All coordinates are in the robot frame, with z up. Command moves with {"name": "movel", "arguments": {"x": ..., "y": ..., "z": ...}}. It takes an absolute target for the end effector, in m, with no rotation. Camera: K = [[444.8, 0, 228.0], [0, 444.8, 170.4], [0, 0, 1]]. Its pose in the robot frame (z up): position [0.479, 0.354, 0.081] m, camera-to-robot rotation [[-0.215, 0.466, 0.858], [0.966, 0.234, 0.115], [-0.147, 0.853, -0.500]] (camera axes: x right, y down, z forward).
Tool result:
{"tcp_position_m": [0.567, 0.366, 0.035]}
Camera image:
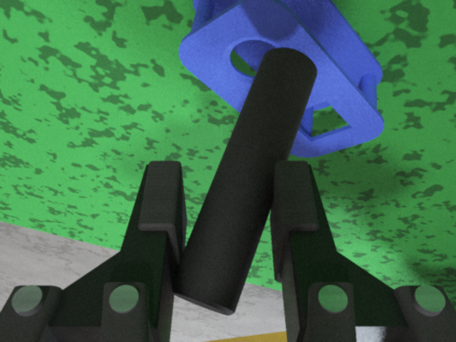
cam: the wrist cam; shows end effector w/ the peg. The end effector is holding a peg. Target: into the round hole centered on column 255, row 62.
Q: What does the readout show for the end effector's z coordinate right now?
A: 0.035
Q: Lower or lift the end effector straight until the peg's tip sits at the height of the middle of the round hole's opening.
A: {"name": "movel", "arguments": {"x": 0.567, "y": 0.366, "z": 0.029}}
